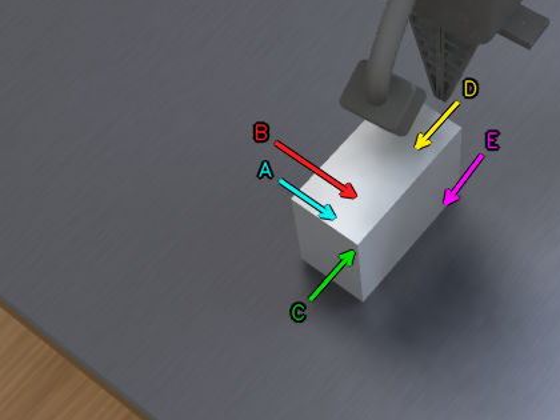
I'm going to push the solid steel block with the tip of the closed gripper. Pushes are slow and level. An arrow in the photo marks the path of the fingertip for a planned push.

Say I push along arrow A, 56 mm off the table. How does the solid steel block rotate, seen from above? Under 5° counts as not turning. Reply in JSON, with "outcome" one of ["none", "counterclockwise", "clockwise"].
{"outcome": "counterclockwise"}

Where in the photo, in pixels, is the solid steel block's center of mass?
[379, 195]

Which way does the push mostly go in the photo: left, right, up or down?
right

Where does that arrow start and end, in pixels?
From [280, 181] to [332, 217]
